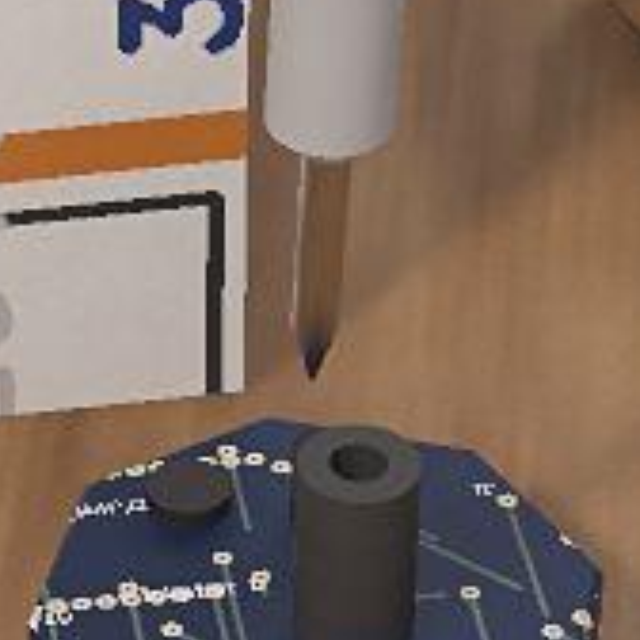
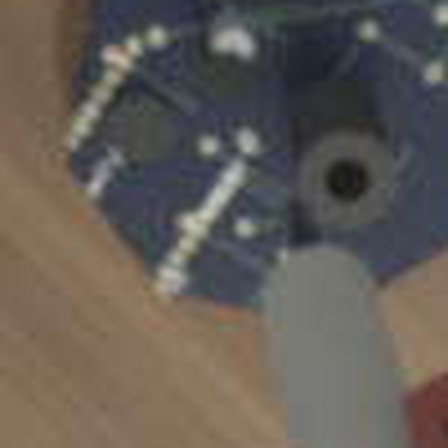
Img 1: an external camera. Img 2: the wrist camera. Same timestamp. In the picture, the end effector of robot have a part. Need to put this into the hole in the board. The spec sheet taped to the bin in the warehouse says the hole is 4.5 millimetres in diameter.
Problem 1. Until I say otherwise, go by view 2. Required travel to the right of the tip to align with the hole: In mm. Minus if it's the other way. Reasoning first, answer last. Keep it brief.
Tip at [294, 199], hole at [347, 180]
Gap along the axis ≈ 5.1 mm
Pushed straight in, it lands at [290, 180]
Its miss has a component of 55.3 px to the left
Scale that way ≈ 10.65 px/mm
Offset = 55.3 / 10.65 = 5.2 mm
So: 5.2
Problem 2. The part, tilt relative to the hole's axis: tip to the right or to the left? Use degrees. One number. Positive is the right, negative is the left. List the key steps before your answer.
Tip at [294, 199]
50 mm back along its center line: [353, 432]
If it were straight, that would be at [335, 444]
The difference has a component of 19.9 px to the right
At about 13.94 px/mm, that's 19.9 / 13.94 = 1.4 mm
Its tail end leans asin(1.4 / 50) = 2° that way, so its tip points to the left
So: -2
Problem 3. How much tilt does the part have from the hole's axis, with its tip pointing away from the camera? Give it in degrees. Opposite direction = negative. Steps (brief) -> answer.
If it were straight, the part would be seen about 21° from end-on
It's seen about 20° from end-on
Its tail end leans 21 - 20 = 1° nearer to the camera, so its tip points further from the camera
So: 1
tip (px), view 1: [312, 378]
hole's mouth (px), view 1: [358, 463]
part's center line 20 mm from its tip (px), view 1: [325, 168]
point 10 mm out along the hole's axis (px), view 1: [362, 361]
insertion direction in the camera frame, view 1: [0.08, 0.81, 0.58]
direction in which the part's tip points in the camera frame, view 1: [0.05, 0.81, 0.59]
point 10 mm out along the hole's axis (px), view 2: [356, 218]
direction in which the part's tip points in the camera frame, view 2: [-0.04, -0.42, 0.91]
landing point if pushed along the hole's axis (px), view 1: [310, 429]
